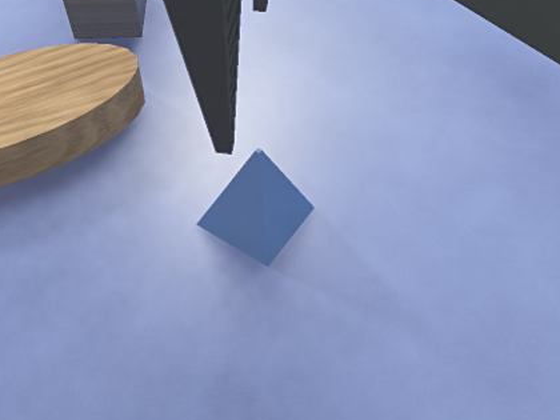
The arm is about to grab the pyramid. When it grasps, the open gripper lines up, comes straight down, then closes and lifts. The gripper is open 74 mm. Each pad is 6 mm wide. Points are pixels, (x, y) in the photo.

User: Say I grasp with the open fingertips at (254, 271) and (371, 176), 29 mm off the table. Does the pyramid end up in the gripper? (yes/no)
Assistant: no
